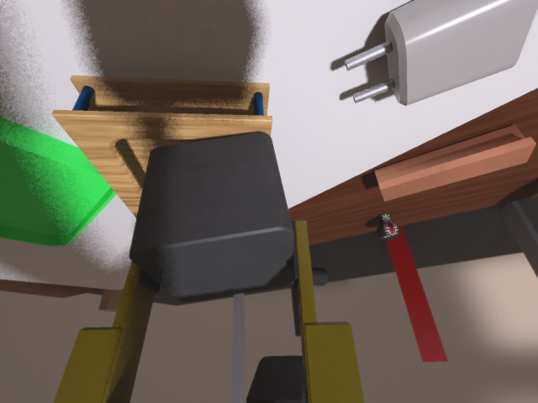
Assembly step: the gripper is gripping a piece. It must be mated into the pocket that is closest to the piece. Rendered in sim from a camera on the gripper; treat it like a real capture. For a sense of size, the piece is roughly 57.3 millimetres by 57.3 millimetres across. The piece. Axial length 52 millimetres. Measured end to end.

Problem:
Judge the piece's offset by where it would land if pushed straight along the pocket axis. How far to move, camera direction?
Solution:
13 mm away from the camera.
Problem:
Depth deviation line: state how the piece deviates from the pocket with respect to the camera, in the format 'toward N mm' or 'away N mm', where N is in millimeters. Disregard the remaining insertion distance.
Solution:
toward 13 mm
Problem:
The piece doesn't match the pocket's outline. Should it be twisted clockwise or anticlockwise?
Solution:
clockwise
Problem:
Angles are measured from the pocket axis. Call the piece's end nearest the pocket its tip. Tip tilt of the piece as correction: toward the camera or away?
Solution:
As correction, the tip should be tilted 9° toward the camera.
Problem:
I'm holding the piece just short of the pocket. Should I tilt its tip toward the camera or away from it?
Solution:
Toward the camera.
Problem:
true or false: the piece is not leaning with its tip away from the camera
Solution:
false
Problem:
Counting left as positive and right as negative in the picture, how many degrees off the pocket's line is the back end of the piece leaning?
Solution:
-3°
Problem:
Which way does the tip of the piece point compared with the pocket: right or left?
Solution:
Left
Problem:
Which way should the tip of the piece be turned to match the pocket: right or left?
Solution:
Right
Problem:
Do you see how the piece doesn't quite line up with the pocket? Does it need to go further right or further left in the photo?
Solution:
It needs to go further left.
